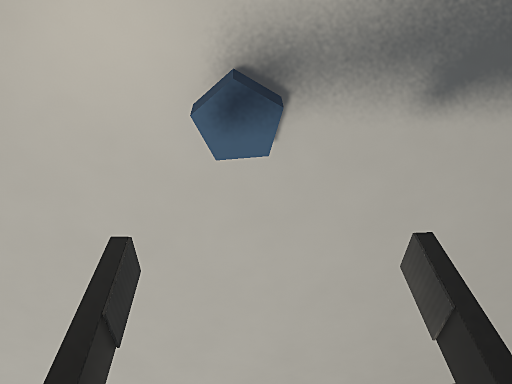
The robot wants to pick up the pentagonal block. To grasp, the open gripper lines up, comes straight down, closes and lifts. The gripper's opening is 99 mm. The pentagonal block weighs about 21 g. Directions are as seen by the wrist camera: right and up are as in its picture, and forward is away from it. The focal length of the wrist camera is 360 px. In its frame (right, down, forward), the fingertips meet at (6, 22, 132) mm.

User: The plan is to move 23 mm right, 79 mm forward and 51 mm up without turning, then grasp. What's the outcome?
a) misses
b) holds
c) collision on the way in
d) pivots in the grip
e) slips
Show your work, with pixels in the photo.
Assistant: Open fingertips: (222, 143) and (389, 142)
Their height above the table: 8 mm
Way in: a finger hits the pentagonal block at (220, 135).
Answer: c
